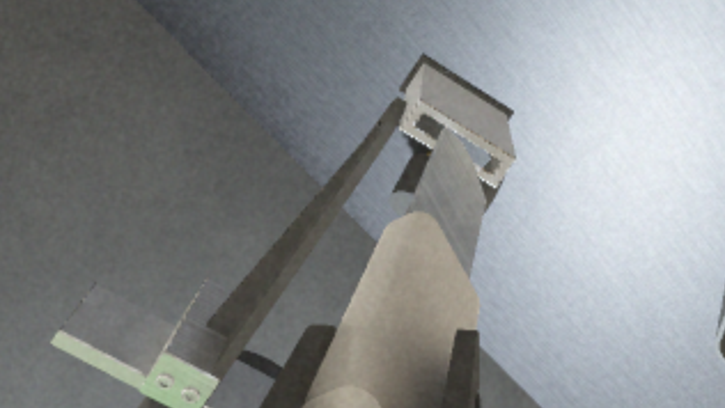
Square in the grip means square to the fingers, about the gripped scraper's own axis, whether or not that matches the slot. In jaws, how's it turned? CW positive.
-28.2°

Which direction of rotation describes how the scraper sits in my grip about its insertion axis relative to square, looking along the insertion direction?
Counterclockwise

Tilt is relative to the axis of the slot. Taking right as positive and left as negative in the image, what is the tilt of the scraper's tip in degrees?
6.9°

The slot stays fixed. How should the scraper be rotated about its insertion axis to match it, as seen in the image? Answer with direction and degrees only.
counterclockwise 28.9 degrees

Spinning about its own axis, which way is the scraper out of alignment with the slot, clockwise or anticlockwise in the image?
It's out clockwise.

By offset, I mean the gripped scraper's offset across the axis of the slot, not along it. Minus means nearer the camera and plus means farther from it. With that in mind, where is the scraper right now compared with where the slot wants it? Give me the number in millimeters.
+1.0 mm

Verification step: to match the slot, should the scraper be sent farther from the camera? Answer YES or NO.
NO

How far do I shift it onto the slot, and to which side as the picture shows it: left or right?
2.1 mm to the left
